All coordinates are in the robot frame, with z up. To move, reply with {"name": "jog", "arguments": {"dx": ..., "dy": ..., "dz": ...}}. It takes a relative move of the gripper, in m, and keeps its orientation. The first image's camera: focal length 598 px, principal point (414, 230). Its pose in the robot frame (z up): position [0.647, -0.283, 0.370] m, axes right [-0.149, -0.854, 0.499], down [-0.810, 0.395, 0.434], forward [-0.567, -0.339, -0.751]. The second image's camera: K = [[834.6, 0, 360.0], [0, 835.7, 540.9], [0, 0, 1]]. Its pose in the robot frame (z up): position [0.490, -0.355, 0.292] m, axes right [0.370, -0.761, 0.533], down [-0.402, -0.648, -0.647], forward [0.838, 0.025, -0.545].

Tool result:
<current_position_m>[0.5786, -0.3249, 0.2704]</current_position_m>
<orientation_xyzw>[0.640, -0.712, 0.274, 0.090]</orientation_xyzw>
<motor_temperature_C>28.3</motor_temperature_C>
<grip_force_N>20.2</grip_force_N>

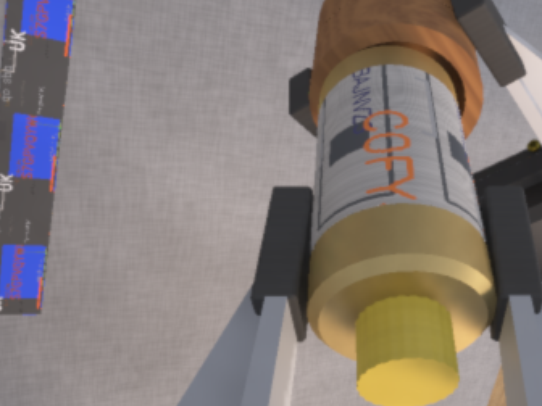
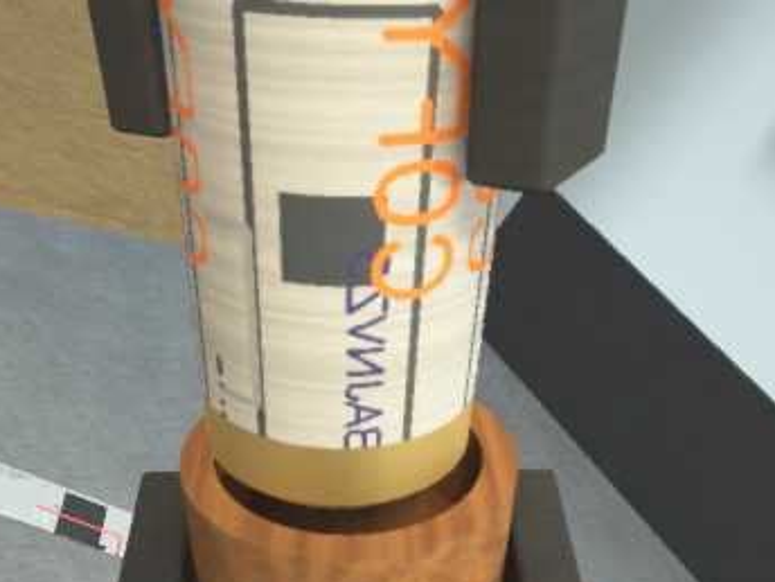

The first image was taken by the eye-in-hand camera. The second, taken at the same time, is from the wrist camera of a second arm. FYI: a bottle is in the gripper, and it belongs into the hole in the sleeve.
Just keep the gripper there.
{"name": "jog", "arguments": {"dx": 0.0000, "dy": 0.0000, "dz": 0.0000}}
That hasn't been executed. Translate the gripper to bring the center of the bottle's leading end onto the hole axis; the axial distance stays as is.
{"name": "jog", "arguments": {"dx": -0.0012, "dy": -0.0020, "dz": 0.0008}}
